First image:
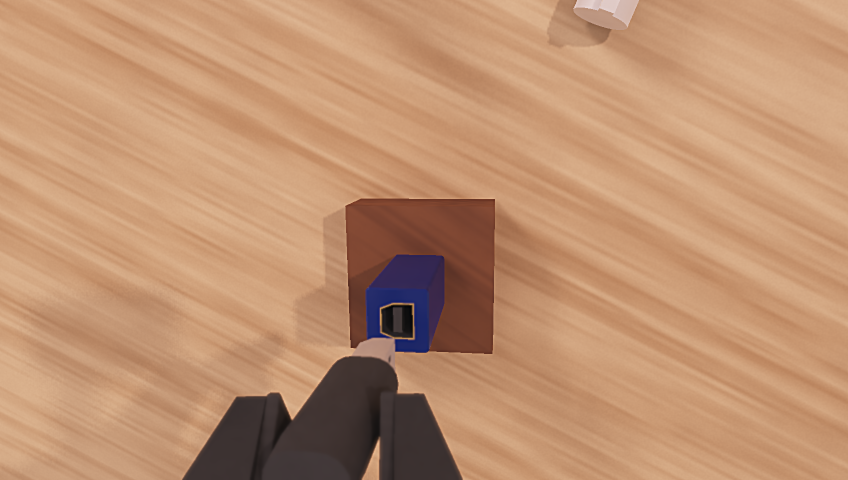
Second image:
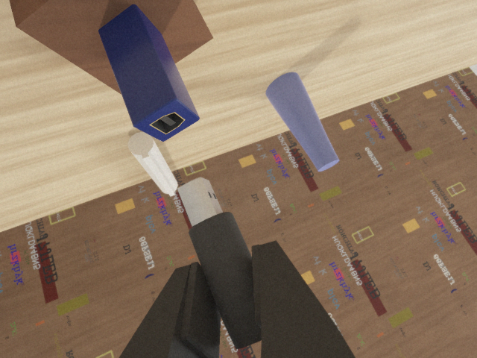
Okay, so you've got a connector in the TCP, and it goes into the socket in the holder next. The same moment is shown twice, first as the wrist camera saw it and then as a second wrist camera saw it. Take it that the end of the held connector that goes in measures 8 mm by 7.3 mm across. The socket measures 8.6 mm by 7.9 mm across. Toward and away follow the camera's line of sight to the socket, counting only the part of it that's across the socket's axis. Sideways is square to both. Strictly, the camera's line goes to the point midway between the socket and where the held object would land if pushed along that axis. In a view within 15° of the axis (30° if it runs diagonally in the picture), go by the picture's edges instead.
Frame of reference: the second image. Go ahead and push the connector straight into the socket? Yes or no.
Yes. It's lined up and straight, so guide it straight in.
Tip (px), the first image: [377, 355]
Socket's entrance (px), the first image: [397, 321]
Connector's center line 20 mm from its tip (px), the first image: [352, 401]
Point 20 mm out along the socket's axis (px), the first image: [379, 352]
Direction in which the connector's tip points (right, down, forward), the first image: [0.14, -0.19, 0.97]
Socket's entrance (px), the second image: [168, 122]
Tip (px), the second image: [194, 184]
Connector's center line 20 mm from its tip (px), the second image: [221, 248]
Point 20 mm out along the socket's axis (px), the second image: [192, 178]
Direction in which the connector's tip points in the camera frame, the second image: [-0.41, -0.87, 0.29]
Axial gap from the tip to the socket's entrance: 21.9 mm
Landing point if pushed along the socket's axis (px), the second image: [168, 122]
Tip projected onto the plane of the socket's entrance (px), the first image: [397, 321]
